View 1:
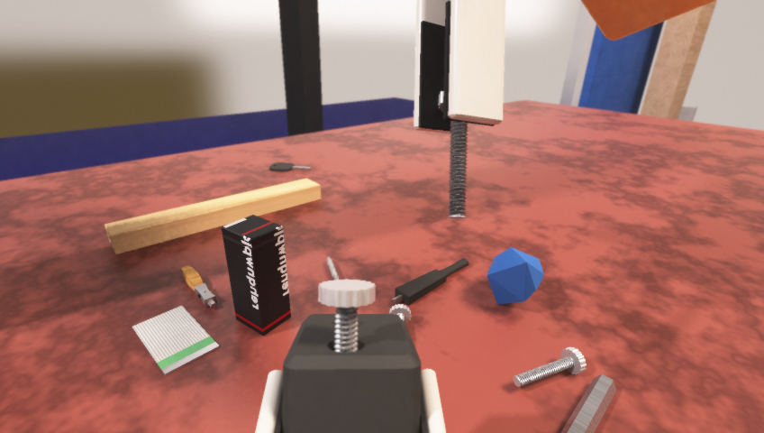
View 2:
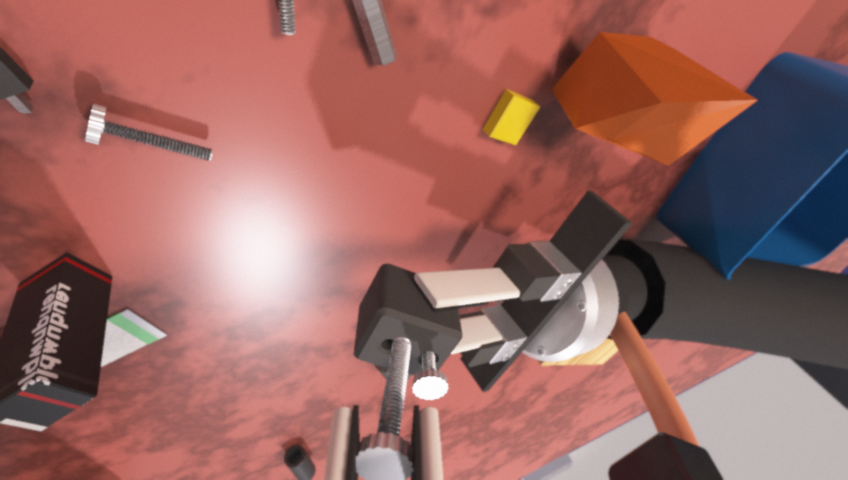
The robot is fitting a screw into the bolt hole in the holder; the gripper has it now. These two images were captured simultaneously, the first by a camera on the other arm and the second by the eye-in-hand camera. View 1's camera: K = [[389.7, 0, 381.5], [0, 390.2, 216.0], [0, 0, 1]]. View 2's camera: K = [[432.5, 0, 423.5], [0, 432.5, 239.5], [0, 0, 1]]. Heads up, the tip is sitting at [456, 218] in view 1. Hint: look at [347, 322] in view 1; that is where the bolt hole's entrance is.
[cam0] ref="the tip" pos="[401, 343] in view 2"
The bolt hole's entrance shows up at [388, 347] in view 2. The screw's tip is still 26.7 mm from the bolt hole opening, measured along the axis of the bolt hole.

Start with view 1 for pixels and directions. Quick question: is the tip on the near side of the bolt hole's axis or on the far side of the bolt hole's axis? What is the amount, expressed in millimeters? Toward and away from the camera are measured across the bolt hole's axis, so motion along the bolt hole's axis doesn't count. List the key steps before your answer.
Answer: View 1: tip at [456, 218], bolt hole at [347, 322]
View 2: tip at [401, 343], bolt hole at [388, 347]
Let g be the gap along the axis, d the offset away from view 1's camera, and s the offset to the right in view 1
s ≈ 28.1 mm
In view 1 it looks 27.8 mm out along the axis: 0.96 g + 0.29 d - 0.04 s = 27.8
In view 2 it looks 3.4 mm across the axis (right is positive): -0.87 d + 0.49 s = 3.4
Solving: g = 26.5 mm, d = 11.9 mm
So: far side, 11.9 mm
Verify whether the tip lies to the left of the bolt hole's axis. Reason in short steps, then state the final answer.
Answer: Tip at [456, 218], bolt hole at [347, 322]
Gap along the axis ≈ 26.7 mm
Pushed straight in, it lands at [454, 314]
Its miss has a component of 106.2 px right
Scale that way ≈ 3.77 px/mm
Offset = 106.2 / 3.77 = 28.2 mm
So: no
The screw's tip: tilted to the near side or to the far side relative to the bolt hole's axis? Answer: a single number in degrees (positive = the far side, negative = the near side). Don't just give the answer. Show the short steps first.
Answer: If it were straight, the screw would be seen about 88° from end-on
It's seen about 96° from end-on
Its tail end leans 96 - 88 = 8° to the far side, so its tip points to the near side
So: -8
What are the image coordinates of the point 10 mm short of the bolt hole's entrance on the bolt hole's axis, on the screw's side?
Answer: [348, 283]
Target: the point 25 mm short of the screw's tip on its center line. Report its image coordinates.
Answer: [458, 130]
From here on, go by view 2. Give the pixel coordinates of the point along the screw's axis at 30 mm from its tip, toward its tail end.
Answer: [386, 443]
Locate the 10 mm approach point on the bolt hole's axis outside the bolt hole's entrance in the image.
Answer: [388, 369]
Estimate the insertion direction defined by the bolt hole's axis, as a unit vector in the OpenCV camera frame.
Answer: [-0.04, -0.55, 0.83]
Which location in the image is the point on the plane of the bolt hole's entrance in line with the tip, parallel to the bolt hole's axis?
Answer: [401, 280]
